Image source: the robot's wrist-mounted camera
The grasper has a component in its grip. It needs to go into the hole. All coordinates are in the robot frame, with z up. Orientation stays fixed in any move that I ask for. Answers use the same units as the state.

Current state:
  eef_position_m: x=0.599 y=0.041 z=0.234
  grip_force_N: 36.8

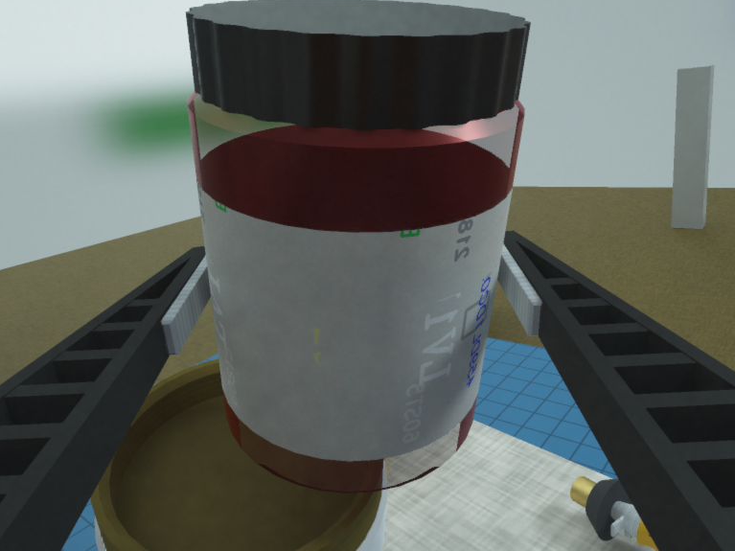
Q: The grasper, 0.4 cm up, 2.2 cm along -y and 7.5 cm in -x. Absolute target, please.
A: x=0.524 y=0.019 z=0.238
